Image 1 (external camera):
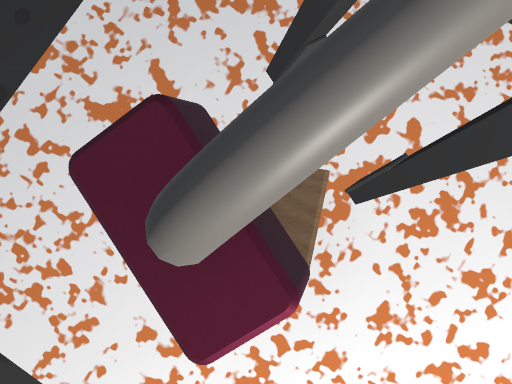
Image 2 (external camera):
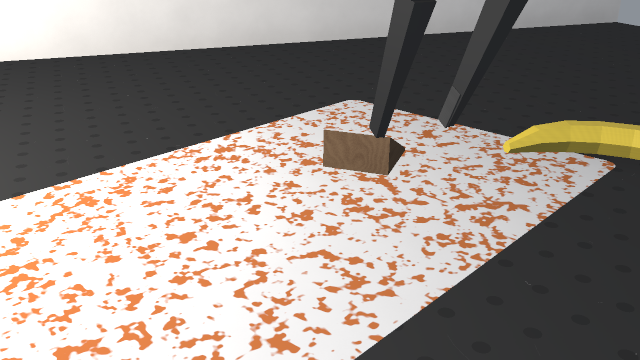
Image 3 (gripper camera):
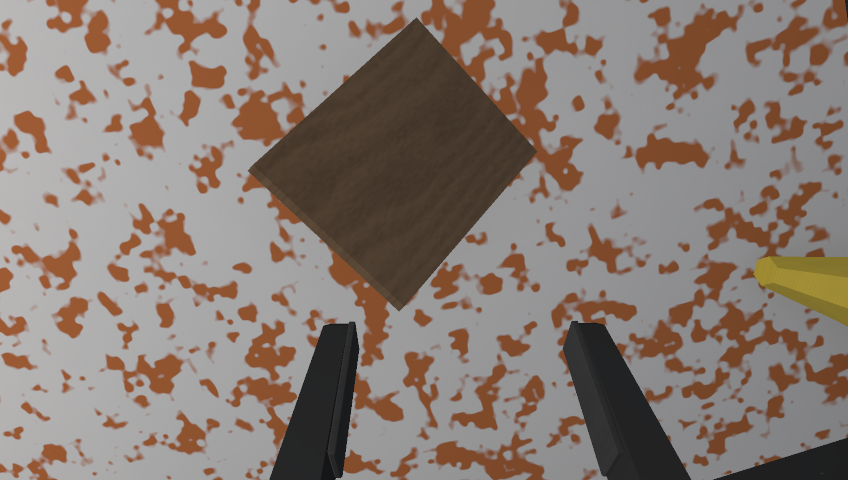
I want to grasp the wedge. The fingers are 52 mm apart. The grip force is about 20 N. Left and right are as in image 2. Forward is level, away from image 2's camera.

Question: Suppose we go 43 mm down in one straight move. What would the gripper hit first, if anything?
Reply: The table
